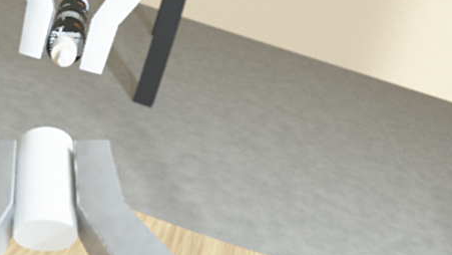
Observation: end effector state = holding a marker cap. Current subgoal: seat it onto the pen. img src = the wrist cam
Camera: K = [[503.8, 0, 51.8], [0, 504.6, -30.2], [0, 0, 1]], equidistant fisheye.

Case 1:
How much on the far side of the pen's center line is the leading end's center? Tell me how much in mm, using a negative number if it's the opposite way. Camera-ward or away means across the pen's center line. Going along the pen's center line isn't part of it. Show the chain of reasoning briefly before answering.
Leading end at (45, 145), pen at (62, 61)
Gap along the axis ≈ 58.9 mm
Pushed straight on, it lands at (59, 79)
Its miss has a component of 18.8 px farther from the camera
Scale that way ≈ 2.29 px/mm
Offset = 18.8 / 2.29 = 8.2 mm
Final answer: 8.2

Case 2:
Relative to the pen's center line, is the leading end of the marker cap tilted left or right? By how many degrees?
9 degrees left

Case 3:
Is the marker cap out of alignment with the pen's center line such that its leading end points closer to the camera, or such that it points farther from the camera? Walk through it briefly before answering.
Leading end at (45, 145)
30 mm back along its center line: (45, 228)
If it were straight, that would be at (33, 199)
The difference has a component of 30.4 px farther from the camera
At about 3.07 px/mm, that's 30.4 / 3.07 = 9.9 mm
Its tail end leans asin(9.9 / 30) = 19° that way, so its leading end points closer to the camera
Final answer: closer
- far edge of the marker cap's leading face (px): (39, 162)
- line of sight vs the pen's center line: 18 degrees
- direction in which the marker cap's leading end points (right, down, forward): [-0.01, -0.48, 0.88]
